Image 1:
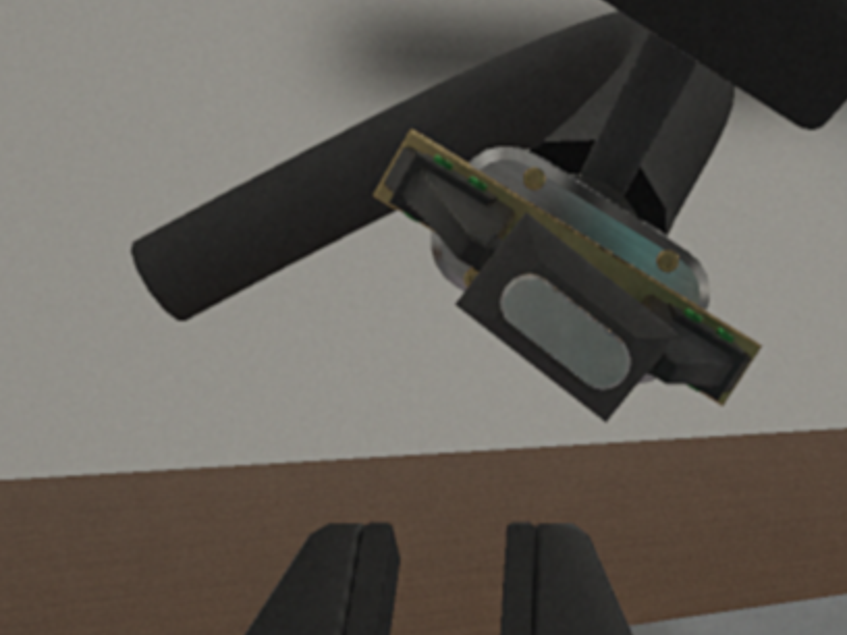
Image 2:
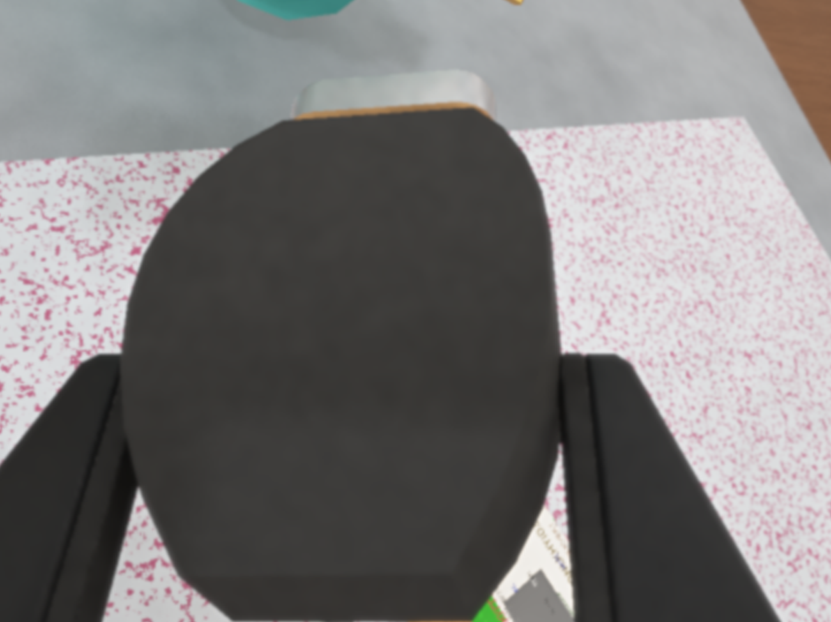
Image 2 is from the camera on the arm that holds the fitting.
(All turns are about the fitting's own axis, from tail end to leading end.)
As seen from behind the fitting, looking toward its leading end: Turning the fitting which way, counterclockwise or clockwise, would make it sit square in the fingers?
Clockwise
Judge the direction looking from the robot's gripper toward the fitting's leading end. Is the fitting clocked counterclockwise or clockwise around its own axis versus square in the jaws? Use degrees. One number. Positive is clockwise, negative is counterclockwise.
-7
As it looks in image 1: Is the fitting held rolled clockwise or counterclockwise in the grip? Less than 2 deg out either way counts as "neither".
Clockwise
